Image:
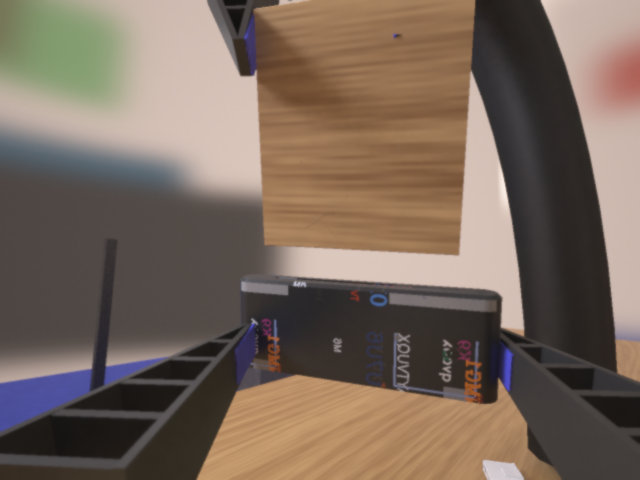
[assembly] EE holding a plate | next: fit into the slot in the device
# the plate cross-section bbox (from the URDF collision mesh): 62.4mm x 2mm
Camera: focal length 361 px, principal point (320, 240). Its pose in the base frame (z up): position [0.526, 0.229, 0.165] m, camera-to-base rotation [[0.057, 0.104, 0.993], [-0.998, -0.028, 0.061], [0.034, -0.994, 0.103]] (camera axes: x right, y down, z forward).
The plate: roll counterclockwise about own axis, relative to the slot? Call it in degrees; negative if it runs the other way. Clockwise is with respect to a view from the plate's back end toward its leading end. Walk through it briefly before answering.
Across its leading end, its midline runs from (267, 244) to (456, 254)
Matched to the slot, that would run from (268, 244) to (456, 255)
So it's rolled about 1° counterclockwise
So: 1
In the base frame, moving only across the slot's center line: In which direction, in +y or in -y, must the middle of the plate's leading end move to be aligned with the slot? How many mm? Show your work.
Move right ≈ 2.3 mm, along [-0.05, -1.00, 0.01]
Move away from the camera ≈ 5.3 mm, along [0.98, -0.04, 0.19]
y: 2.3 × -1.0 + 5.3 × -0.04 = -2.5 mm
So: -y, 2.5 mm
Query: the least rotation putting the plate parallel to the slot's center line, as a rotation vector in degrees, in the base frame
[1, 7, 0]
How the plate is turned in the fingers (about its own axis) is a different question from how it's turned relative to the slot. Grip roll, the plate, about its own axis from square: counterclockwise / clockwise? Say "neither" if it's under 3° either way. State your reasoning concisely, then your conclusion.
Across its leading end, its midline runs from (267, 244) to (456, 254)
Square in the fingers, that would run from (260, 249) to (452, 249)
So it's rolled about 14° clockwise
So: Clockwise
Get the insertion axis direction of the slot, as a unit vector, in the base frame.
[0.18, -0.02, -0.98]
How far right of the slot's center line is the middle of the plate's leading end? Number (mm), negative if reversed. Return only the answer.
-2.3
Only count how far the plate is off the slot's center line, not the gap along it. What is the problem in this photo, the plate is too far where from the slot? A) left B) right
A
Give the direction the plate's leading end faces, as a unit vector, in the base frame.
[0.30, -0.03, -0.95]
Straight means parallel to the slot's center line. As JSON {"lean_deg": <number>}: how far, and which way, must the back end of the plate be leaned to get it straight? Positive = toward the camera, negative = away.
{"lean_deg": -7}
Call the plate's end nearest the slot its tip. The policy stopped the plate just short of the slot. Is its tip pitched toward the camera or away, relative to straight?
Its tip is pitched away from the camera.
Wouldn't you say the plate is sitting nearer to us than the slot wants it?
Yes
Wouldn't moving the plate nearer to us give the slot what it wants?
No
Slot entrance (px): (361, 283)
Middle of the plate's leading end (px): (354, 249)
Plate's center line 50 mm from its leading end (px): (355, 82)
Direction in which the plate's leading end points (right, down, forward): [0.02, 0.98, 0.20]
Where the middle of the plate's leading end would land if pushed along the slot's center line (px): (354, 286)
